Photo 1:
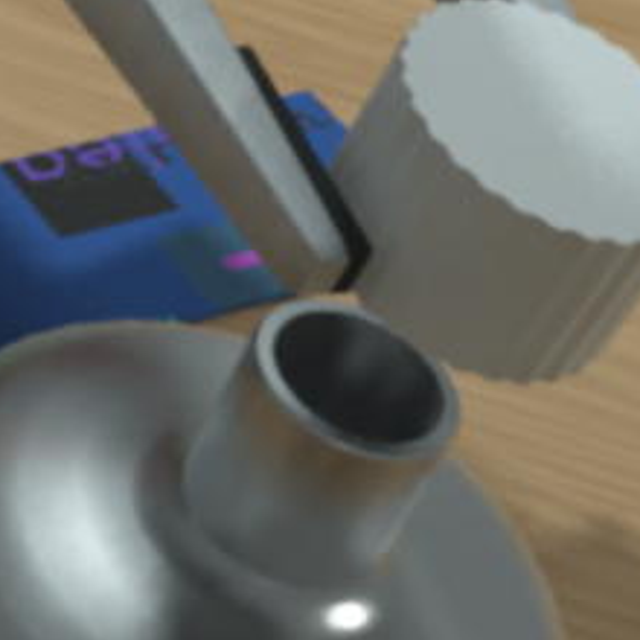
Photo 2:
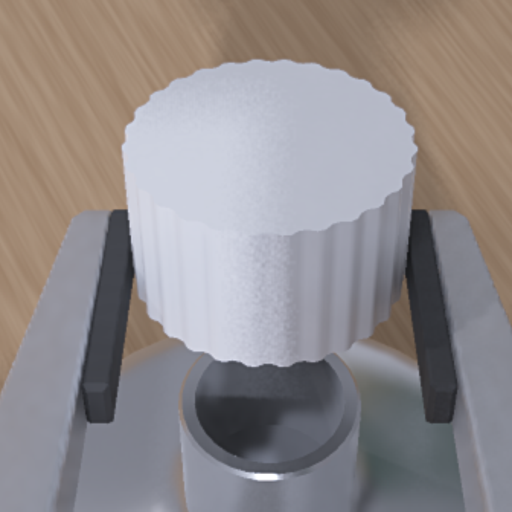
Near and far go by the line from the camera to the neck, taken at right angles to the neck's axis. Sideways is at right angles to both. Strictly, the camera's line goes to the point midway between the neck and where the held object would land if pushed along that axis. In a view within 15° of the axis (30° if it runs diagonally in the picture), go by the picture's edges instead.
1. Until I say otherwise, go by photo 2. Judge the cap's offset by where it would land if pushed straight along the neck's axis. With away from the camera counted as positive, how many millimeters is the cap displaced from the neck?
3.6 mm
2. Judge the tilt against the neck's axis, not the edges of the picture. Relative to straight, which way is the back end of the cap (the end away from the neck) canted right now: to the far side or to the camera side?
Far side
